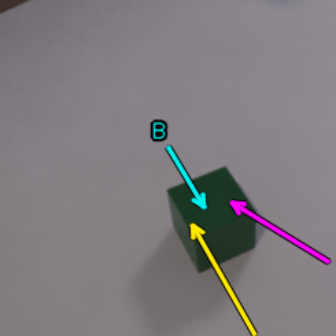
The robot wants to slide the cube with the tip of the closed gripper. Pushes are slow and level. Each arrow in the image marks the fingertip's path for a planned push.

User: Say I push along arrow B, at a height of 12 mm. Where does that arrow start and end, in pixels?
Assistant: From (168, 147) to (203, 206)

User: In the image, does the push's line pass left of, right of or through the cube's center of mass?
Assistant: Through it

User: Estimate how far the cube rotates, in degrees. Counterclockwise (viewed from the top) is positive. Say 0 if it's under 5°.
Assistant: 0
